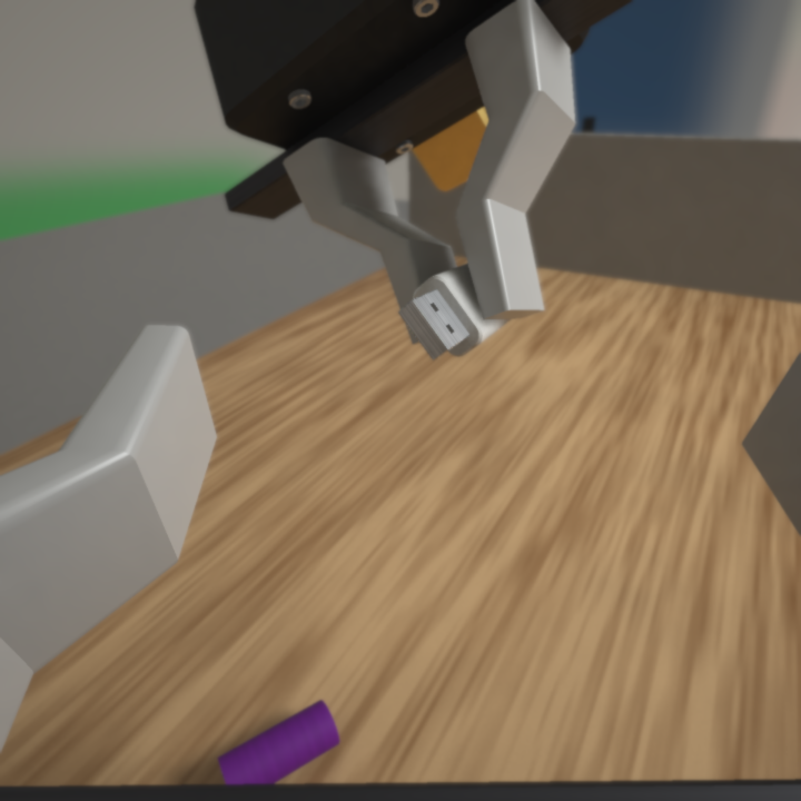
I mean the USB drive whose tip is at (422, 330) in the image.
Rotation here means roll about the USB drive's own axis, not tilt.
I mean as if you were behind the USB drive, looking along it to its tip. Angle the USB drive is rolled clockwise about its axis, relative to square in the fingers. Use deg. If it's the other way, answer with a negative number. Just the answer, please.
+15.9
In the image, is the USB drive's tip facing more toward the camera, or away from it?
toward
